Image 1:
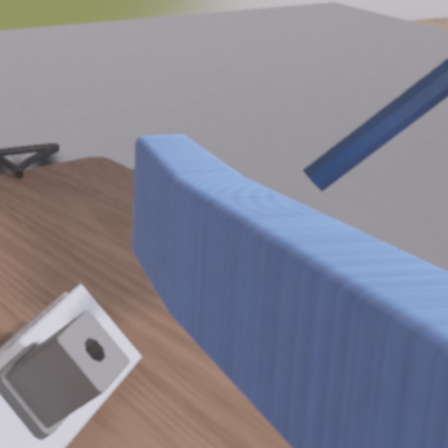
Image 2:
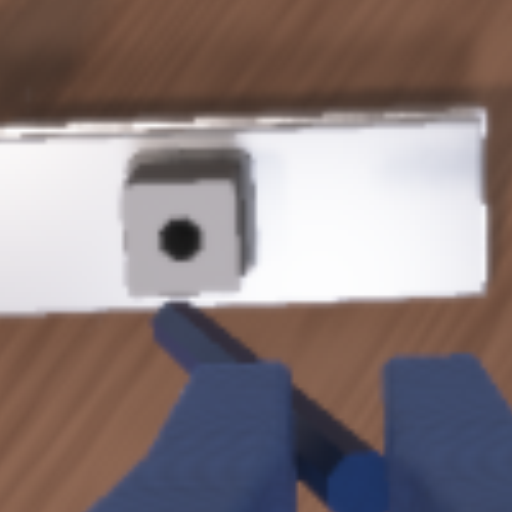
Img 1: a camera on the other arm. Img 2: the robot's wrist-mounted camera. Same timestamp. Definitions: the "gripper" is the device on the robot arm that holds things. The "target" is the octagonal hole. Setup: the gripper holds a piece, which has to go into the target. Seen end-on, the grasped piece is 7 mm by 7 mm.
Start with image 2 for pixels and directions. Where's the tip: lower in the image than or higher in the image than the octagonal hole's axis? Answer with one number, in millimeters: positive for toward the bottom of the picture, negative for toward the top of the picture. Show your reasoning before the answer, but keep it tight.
Tip at (178, 325), octagonal hole at (181, 239)
Gap along the axis ≈ 83.2 mm
Pushed straight in, it lands at (215, 223)
Its miss has a component of 16.1 px toward the top of the picture
Scale that way ≈ 5.5 px/mm
Offset = 16.1 / 5.5 = 2.9 mm
Final answer: -2.9

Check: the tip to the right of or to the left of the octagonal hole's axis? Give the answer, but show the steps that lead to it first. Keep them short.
Tip at (178, 325), octagonal hole at (181, 239)
Gap along the axis ≈ 83.2 mm
Pushed straight in, it lands at (215, 223)
Its miss has a component of 34.5 px to the right
Scale that way ≈ 5.54 px/mm
Offset = 34.5 / 5.54 = 6.2 mm
Final answer: Right

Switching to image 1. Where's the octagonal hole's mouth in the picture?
(95, 349)

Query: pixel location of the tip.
(312, 180)

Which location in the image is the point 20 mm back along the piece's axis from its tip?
(380, 128)

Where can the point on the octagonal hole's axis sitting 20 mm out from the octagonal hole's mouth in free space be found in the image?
(139, 318)

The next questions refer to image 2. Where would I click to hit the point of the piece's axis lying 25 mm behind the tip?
(225, 367)

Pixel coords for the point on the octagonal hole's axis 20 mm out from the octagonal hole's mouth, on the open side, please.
(171, 260)

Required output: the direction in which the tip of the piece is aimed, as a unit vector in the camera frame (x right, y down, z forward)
[-0.33, -0.26, 0.91]

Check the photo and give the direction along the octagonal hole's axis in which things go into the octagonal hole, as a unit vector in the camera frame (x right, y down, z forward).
[-0.03, -0.29, 0.96]

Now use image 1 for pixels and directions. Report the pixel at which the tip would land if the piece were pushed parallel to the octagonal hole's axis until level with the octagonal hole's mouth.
(98, 333)

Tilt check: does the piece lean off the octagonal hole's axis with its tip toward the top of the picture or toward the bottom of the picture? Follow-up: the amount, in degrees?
Down, 2 degrees

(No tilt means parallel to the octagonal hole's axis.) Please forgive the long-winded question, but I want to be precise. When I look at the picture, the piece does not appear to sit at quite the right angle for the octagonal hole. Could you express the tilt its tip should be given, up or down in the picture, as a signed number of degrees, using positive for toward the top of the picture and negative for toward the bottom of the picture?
+2°
